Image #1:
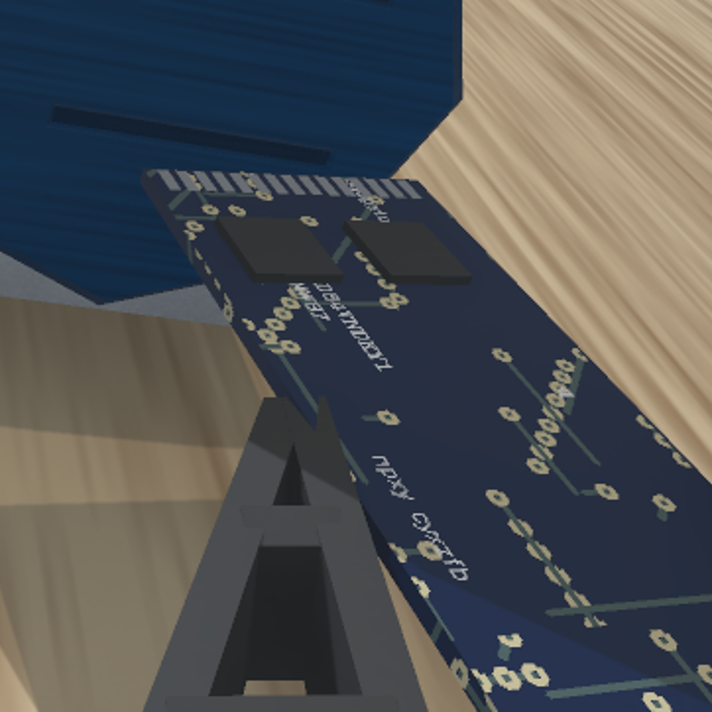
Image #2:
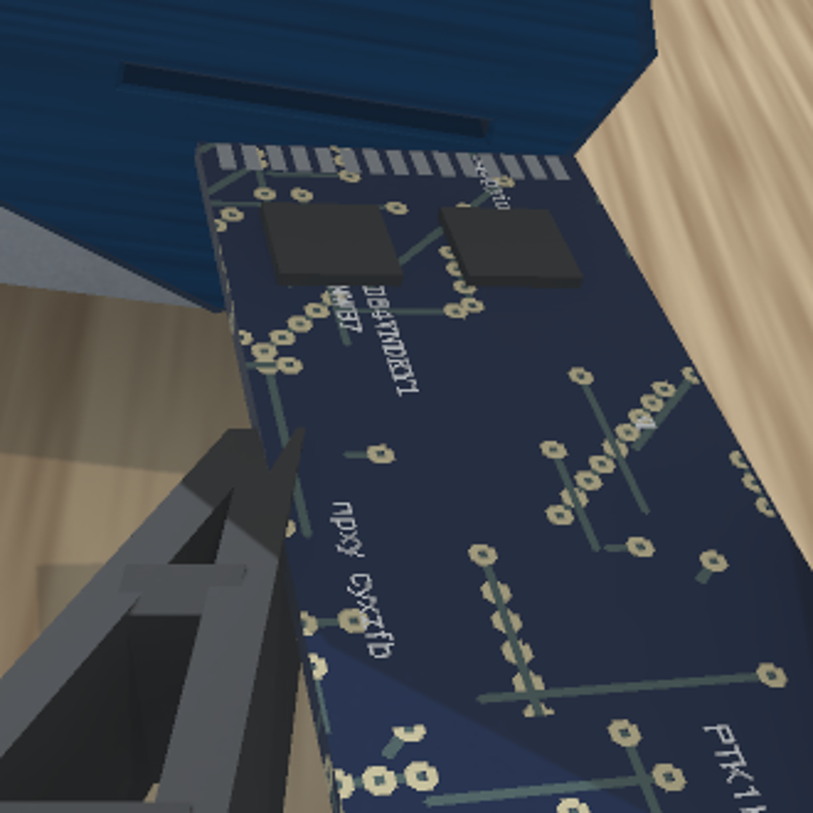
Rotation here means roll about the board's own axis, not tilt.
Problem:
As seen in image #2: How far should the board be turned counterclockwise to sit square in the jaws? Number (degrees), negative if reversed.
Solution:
13.4
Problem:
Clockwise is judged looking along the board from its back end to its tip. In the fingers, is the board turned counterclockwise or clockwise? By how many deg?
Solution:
Clockwise, 13.4°
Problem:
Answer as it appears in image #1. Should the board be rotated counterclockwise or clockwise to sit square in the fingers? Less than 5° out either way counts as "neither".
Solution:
Counterclockwise
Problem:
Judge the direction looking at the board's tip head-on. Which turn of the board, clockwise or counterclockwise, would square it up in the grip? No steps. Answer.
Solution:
Clockwise
